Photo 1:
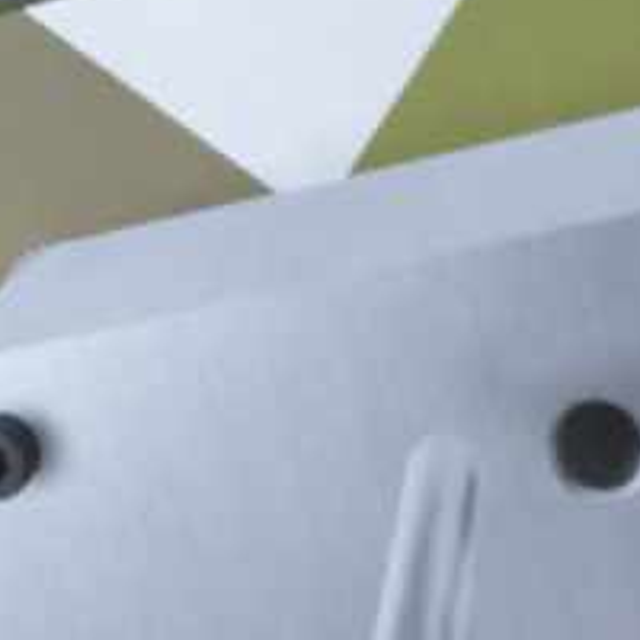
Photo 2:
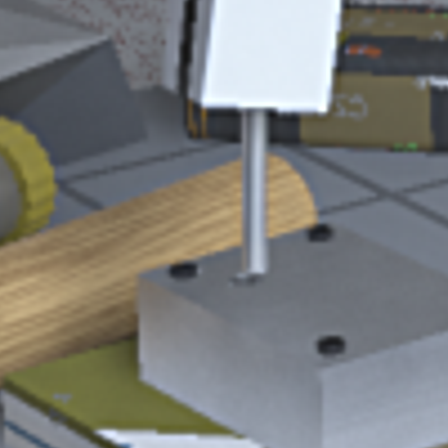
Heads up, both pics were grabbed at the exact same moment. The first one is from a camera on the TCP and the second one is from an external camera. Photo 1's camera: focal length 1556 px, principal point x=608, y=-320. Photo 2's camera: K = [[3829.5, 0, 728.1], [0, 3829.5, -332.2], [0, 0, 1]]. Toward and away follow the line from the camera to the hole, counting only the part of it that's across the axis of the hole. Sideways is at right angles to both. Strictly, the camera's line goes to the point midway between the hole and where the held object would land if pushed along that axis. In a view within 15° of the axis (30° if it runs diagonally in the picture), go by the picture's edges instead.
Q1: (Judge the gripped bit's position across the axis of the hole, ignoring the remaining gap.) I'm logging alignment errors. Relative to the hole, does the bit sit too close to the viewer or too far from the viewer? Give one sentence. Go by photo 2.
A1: It sits too close to the viewer.

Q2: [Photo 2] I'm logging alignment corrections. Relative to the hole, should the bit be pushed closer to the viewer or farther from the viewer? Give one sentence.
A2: It should be pushed farther from the viewer.

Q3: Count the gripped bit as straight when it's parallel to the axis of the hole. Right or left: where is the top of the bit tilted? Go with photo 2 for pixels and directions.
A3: right

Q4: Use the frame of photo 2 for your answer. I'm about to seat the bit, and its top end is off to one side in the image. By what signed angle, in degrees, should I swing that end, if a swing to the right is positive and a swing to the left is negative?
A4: -2.5°

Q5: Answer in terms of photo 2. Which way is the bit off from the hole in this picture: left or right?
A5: right

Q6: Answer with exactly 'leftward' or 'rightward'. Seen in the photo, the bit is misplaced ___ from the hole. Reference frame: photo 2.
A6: rightward

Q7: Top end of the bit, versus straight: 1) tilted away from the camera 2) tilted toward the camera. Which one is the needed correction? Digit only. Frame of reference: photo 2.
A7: 2
